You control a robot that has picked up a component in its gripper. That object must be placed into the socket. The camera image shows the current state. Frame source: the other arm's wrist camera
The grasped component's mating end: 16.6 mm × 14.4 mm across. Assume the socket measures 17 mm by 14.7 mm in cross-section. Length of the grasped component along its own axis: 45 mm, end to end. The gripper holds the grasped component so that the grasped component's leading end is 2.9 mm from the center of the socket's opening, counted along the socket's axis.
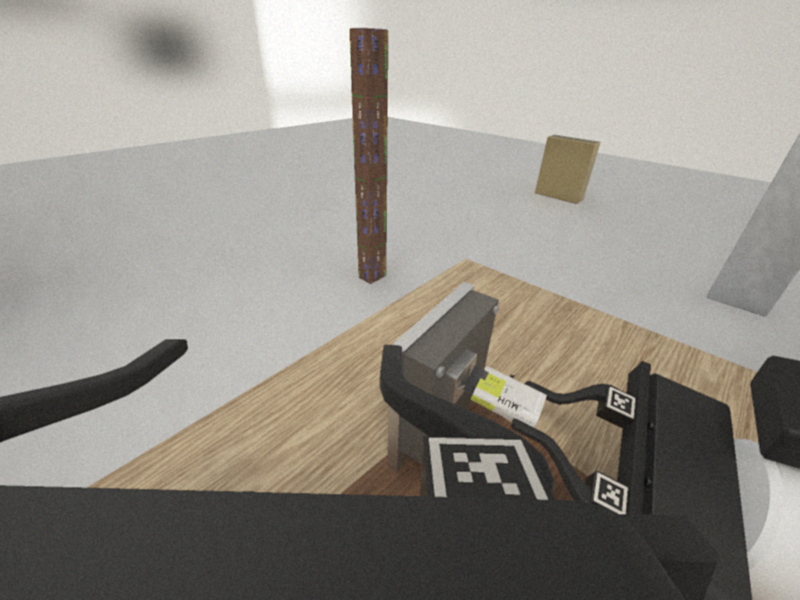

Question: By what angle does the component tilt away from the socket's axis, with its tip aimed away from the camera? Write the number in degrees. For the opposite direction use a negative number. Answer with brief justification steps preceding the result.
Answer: If it were straight, the component would be seen about 76° from end-on
It's seen about 88° from end-on
Its tail end leans 88 - 76 = 12° further from the camera, so its tip points nearer to the camera
So: -12
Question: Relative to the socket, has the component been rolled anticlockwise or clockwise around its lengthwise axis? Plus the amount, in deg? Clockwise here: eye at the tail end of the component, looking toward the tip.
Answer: Anticlockwise, 15°
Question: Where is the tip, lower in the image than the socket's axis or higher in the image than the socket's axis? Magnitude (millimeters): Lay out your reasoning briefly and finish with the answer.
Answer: Tip at (468,377), socket at (465,379)
Gap along the axis ≈ 2.9 mm
Pushed straight in, it lands at (464,375)
Its miss has a component of 3.7 px toward the top of the picture
Scale that way ≈ 1.6 px/mm
Offset = 3.7 / 1.6 = 2.3 mm
So: Higher, 2.3 mm
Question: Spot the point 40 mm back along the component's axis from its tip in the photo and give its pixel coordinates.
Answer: (531,409)
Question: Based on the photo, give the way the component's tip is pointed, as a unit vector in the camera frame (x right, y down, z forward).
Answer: [-0.87, -0.41, 0.28]
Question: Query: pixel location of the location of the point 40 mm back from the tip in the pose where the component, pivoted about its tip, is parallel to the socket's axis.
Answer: (531,408)
